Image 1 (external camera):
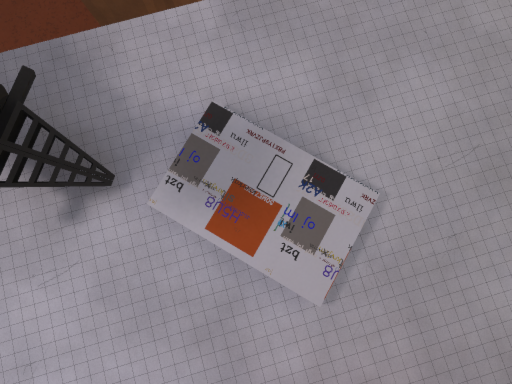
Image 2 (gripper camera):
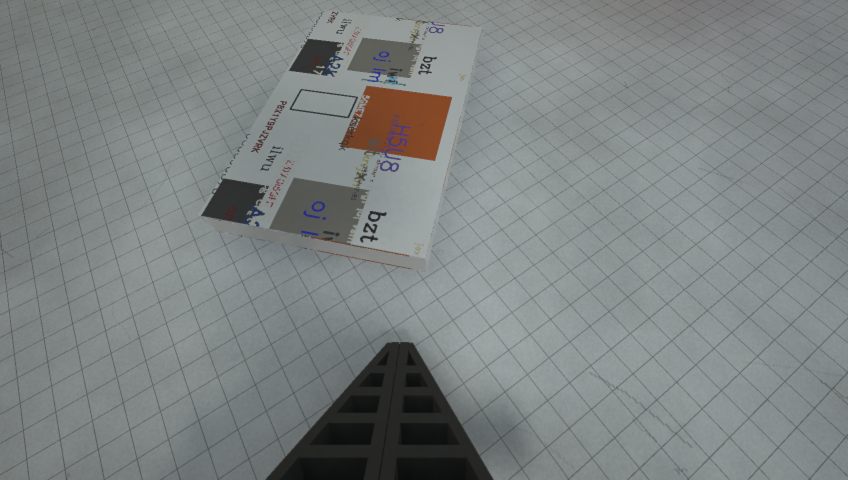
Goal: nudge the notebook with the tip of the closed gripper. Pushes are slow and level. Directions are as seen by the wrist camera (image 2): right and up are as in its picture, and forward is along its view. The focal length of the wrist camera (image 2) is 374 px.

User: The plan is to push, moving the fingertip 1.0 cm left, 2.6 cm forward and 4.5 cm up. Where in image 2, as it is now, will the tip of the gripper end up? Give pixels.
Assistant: [378, 209]

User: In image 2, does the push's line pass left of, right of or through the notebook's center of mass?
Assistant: Through it

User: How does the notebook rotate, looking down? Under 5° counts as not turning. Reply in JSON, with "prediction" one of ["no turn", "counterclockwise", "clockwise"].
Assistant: {"prediction": "no turn"}
